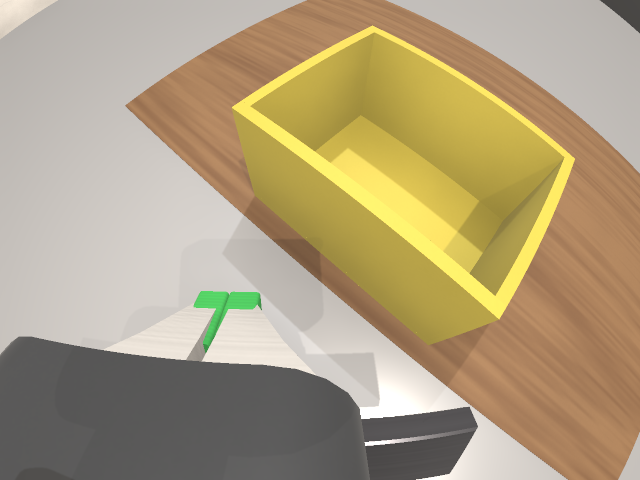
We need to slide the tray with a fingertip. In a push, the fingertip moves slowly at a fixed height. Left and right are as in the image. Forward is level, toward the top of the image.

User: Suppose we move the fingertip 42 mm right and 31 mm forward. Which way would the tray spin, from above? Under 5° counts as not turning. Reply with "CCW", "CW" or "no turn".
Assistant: no turn
